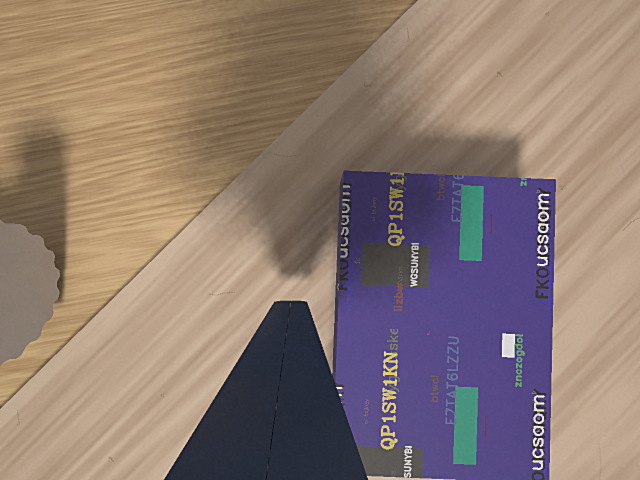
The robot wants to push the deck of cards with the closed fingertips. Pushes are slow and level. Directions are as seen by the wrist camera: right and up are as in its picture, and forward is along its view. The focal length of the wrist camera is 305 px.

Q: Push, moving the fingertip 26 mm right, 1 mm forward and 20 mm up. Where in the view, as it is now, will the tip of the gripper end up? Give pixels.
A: (364, 250)

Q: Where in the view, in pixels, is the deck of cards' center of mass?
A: (433, 318)

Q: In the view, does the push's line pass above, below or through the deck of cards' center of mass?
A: Above it

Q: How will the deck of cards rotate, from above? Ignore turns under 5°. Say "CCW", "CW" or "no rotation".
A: CW
